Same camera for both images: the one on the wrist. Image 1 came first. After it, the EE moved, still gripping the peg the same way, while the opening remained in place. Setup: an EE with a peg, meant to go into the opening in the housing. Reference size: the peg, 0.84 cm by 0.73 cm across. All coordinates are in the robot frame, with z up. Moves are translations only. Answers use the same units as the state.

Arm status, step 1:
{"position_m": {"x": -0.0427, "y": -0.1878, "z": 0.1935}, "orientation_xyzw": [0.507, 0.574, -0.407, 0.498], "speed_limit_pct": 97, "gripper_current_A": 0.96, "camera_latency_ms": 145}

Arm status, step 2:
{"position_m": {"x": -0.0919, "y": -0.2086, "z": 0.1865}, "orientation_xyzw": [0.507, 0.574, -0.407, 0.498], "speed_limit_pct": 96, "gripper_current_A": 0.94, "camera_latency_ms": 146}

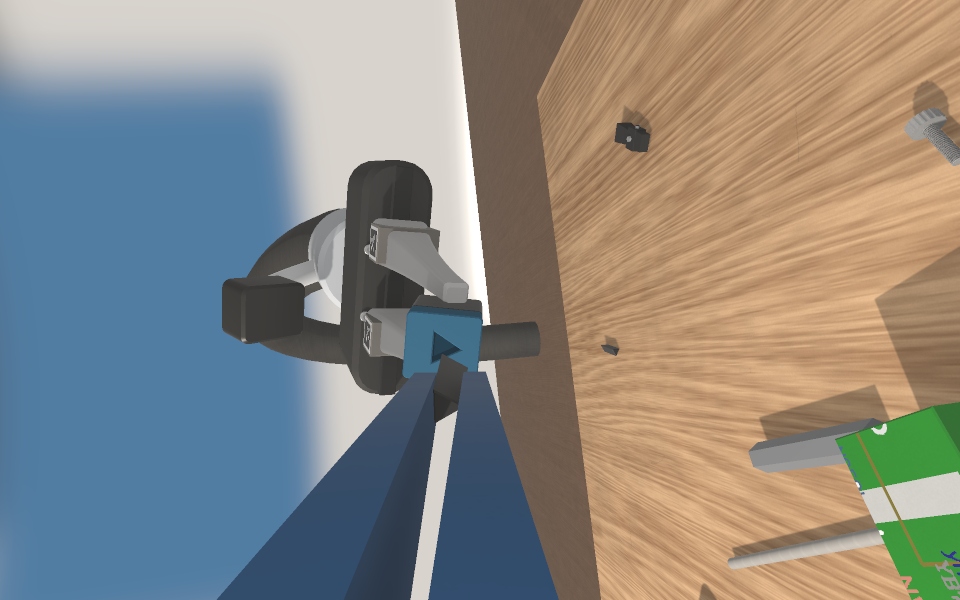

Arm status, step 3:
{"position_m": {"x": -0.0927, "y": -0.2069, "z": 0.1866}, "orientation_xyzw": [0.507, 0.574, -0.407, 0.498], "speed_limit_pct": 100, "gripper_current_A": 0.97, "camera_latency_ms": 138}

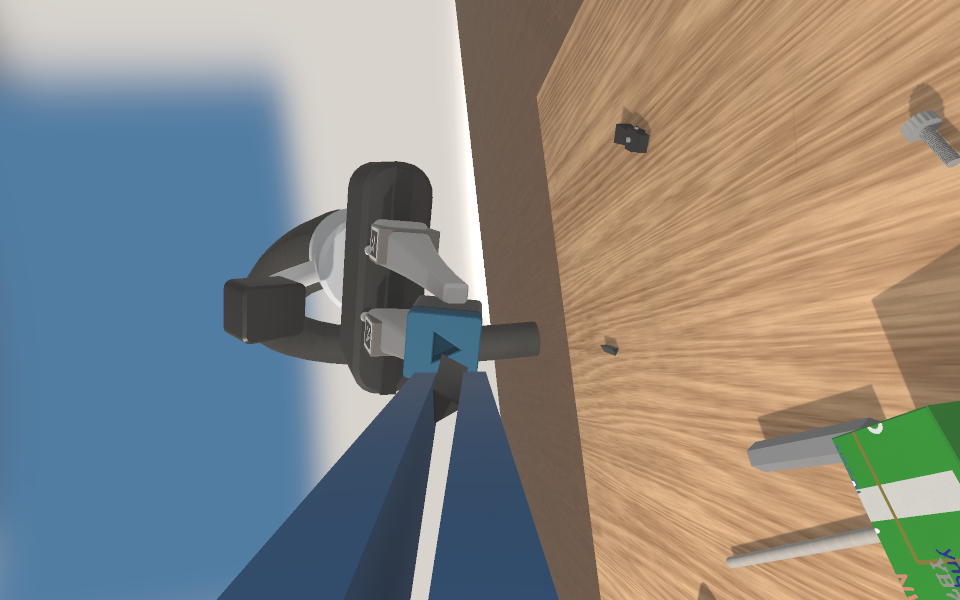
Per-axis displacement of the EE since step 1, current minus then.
{"x": -0.0500, "y": -0.0191, "z": -0.0069}
